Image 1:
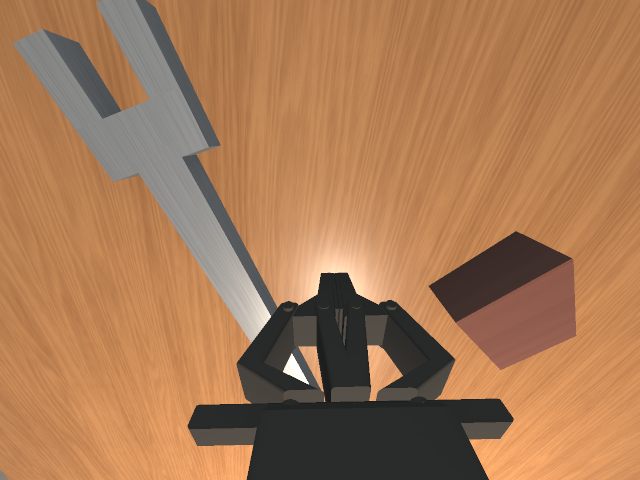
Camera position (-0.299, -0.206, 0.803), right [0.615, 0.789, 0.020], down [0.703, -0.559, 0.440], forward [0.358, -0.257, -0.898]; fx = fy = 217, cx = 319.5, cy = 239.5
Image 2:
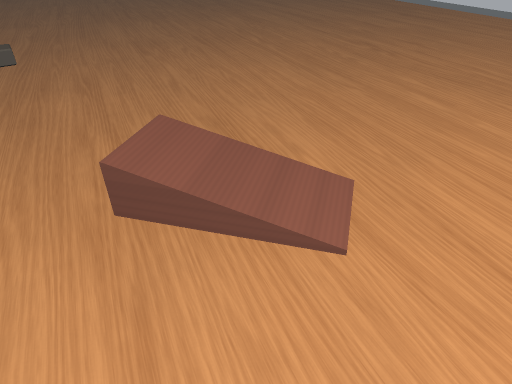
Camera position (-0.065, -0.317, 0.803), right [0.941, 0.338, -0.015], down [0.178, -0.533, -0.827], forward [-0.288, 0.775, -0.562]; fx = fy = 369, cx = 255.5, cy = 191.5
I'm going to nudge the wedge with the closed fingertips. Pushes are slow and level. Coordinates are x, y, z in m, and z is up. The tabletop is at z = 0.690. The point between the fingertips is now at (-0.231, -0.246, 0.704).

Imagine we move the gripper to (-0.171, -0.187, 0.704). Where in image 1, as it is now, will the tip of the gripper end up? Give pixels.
(474, 299)

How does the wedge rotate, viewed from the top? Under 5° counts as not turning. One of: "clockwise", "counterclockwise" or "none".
none
